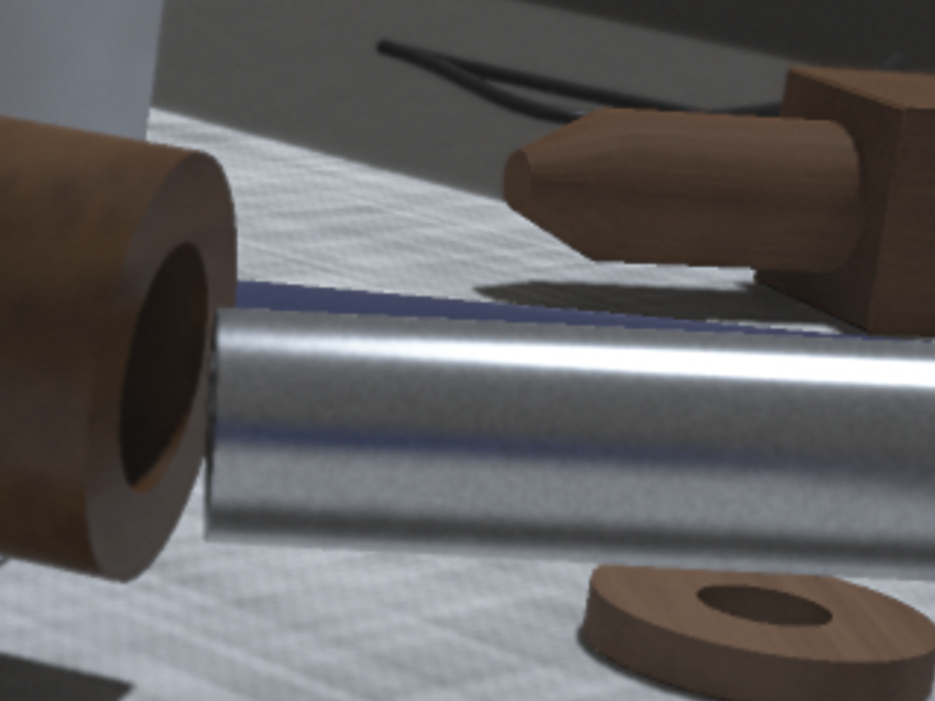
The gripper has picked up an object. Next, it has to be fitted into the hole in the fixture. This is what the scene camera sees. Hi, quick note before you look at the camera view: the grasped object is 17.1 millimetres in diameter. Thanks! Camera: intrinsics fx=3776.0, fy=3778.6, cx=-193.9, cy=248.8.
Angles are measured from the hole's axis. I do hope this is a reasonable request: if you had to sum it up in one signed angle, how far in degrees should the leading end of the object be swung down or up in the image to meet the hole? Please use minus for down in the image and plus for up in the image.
+9°
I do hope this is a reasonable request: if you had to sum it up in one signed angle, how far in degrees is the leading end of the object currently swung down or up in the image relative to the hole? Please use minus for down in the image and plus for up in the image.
-9°
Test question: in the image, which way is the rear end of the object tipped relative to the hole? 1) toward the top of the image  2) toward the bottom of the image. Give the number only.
1
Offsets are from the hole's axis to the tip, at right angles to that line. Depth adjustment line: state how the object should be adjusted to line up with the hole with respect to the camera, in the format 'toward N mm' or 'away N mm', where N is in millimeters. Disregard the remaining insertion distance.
away 1.7 mm
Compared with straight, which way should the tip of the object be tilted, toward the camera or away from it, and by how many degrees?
Away from the camera, 19°
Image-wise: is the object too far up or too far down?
Too far down
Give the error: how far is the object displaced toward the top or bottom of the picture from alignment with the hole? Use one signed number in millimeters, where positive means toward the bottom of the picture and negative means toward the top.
+3.4 mm
